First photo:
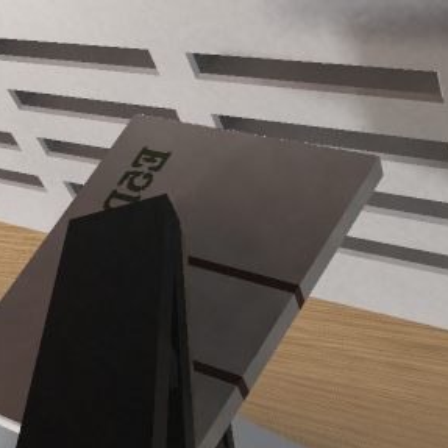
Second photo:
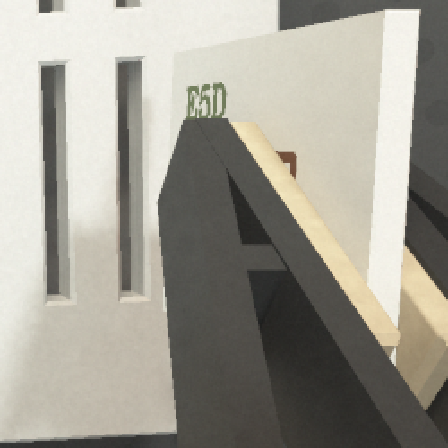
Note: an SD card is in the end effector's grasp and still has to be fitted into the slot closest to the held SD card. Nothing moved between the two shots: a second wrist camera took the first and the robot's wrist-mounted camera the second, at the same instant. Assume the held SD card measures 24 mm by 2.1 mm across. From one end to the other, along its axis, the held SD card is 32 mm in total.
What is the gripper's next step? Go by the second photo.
Roll the SD card 3° anticlockwise, as seen from its rear end. Shift the SD card 0.0010 m toward the viewer. Then slide it straight in.
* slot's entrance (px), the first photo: [305, 75]
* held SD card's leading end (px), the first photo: [251, 140]
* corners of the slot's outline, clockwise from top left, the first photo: [189, 56], [434, 75], [439, 98], [198, 76]
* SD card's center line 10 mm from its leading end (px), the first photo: [192, 228]
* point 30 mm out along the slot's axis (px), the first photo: [127, 339]
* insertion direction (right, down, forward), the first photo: [0.54, -0.80, 0.26]
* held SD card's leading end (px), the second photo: [178, 183]
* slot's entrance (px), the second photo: [132, 180]
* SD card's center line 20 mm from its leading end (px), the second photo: [289, 196]
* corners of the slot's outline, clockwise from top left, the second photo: [118, 61], [142, 59], [146, 297], [122, 298]
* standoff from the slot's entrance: 0.0089 m
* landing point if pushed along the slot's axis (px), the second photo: [142, 179]
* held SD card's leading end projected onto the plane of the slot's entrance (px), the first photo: [301, 66]
